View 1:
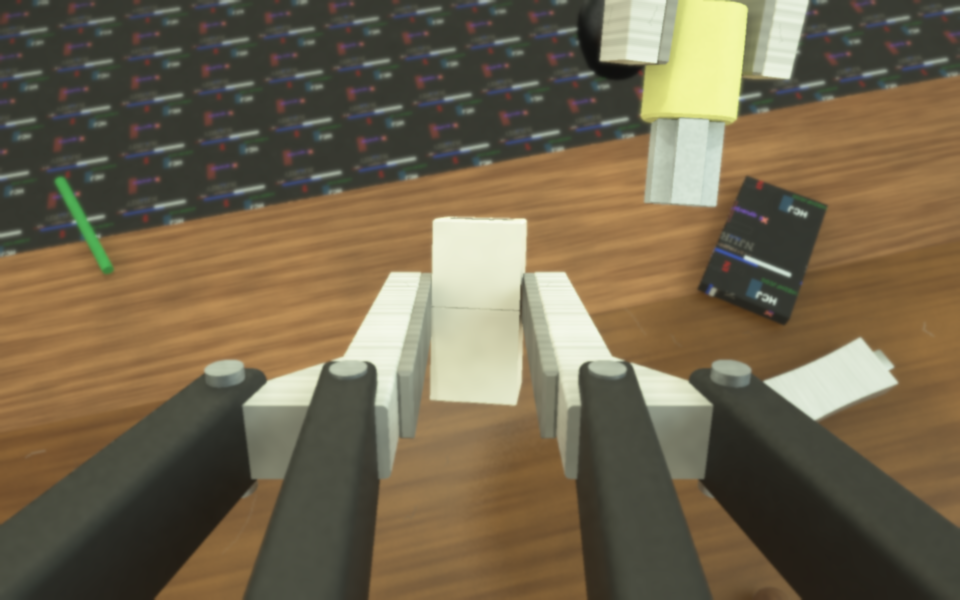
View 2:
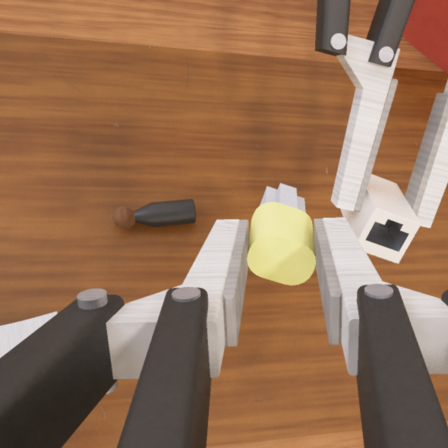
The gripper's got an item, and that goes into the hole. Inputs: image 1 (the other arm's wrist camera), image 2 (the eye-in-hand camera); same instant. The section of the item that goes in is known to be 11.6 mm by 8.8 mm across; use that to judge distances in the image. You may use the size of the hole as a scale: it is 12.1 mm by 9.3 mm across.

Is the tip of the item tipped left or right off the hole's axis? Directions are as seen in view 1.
Left
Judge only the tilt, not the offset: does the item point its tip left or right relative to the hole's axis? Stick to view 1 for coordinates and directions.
Left
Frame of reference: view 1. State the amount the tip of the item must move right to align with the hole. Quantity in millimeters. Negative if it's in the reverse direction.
-36
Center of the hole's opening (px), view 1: [482, 219]
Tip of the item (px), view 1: [678, 205]
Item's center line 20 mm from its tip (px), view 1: [690, 93]
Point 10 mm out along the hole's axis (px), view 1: [483, 166]
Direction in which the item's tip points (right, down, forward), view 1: [-0.06, 0.99, 0.12]
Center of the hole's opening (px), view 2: [387, 236]
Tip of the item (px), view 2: [282, 201]
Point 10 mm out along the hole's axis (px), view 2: [394, 252]
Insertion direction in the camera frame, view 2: [-0.03, -0.44, 0.90]
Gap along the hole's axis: 4 mm
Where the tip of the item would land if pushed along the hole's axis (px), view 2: [281, 196]
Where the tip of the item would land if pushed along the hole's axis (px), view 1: [677, 224]
